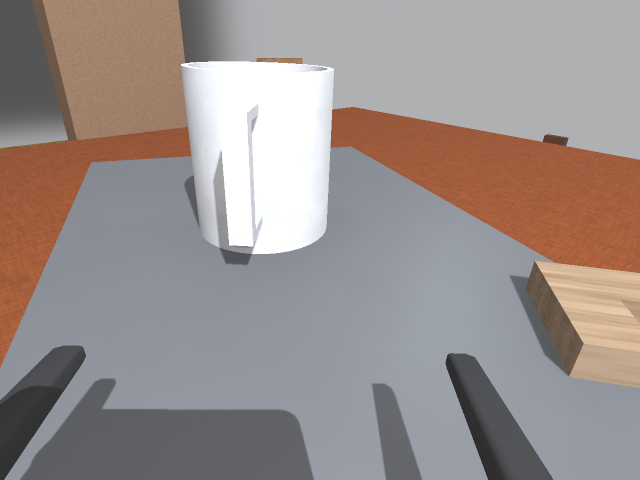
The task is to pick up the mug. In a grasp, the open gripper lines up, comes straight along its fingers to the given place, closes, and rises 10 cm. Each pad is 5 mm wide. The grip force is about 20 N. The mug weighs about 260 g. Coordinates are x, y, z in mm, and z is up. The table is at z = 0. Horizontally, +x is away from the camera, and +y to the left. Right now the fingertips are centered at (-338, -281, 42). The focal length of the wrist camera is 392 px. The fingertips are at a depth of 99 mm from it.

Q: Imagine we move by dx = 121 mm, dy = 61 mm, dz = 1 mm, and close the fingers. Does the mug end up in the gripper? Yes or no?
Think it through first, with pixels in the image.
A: Open fingertips: (90, 181) and (265, 187)
Their height above the table: 43 mm
Way in: clear.
The fingers overlap it by 23 mm from their tips.
Width at the pads: 14 mm
Once gripped, the pads press on it head-on.
Weight: about 260 g
Center of mass: (261, 166)
The pads can hold that.
Answer: Yes

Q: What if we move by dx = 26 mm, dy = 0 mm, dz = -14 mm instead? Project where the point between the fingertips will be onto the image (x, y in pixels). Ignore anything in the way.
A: (277, 331)
